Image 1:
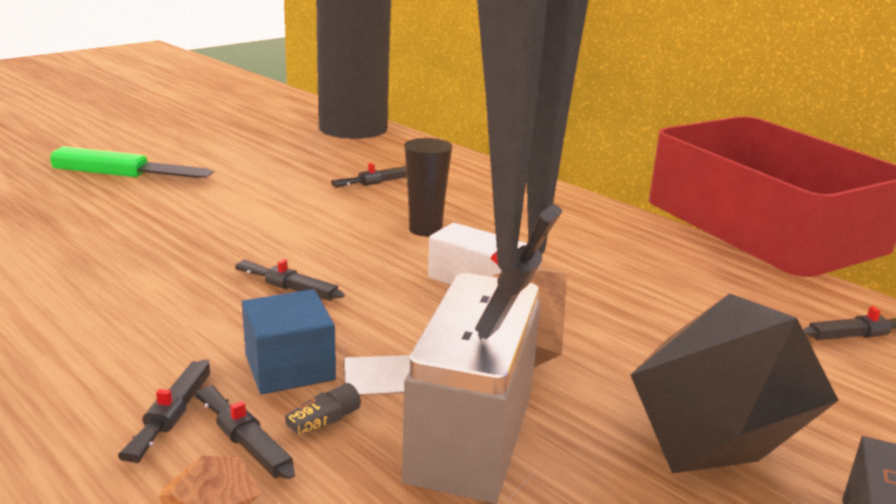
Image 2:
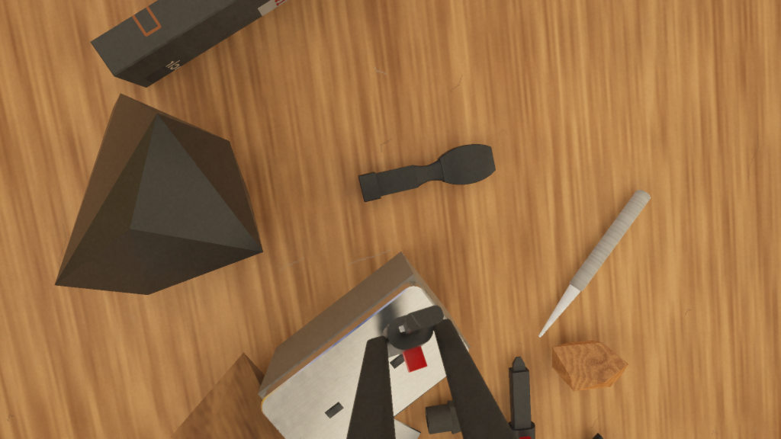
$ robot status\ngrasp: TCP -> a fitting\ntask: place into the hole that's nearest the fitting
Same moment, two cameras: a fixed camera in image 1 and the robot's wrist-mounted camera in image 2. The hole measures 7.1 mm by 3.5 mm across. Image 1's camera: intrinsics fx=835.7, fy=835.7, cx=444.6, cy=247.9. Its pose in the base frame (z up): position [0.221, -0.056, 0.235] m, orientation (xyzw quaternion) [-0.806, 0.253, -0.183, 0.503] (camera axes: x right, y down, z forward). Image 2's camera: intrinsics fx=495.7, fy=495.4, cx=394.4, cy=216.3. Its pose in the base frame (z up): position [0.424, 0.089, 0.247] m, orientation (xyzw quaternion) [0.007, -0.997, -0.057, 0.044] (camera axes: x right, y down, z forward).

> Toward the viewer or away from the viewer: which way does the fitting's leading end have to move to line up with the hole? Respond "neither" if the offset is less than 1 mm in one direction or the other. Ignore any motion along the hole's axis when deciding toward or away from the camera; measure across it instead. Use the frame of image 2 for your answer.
Away

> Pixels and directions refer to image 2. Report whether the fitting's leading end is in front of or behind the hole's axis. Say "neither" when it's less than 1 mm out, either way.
In front

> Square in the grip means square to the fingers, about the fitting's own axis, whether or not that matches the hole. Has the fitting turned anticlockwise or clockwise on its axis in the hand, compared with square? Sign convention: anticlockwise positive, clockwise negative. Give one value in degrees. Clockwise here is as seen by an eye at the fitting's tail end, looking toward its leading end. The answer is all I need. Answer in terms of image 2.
4

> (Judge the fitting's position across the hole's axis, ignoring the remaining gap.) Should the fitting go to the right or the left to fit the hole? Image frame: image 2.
It should go to the right.

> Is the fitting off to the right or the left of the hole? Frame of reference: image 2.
It's off to the left.

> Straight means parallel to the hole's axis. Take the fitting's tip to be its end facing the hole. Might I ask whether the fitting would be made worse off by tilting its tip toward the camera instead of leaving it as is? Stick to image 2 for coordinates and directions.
No

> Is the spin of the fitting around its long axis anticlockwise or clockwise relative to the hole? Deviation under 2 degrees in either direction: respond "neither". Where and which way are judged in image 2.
Clockwise

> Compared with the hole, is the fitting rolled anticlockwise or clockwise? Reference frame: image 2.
Clockwise

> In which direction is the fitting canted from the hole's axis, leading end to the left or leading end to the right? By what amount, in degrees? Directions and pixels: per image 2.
8 degrees left

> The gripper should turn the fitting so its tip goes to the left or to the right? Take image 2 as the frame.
So the tip goes to the right.

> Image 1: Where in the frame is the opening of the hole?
[467, 335]

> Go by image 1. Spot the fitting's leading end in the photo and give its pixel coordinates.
[481, 337]

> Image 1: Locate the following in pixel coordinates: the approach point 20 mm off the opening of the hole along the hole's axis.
[469, 291]

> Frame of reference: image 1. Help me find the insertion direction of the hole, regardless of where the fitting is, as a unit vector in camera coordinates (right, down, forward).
[-0.04, 0.90, 0.43]

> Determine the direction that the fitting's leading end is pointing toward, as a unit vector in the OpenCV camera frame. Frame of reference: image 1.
[-0.28, 0.63, 0.72]

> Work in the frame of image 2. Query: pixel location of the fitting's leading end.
[391, 348]

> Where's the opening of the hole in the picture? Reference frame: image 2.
[399, 360]

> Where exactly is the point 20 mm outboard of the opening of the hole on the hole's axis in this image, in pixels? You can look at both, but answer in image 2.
[404, 383]

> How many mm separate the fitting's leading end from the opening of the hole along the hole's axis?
1 mm

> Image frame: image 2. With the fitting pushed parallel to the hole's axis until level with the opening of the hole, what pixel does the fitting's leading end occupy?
[390, 347]

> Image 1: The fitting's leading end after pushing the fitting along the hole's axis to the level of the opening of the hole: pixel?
[481, 339]
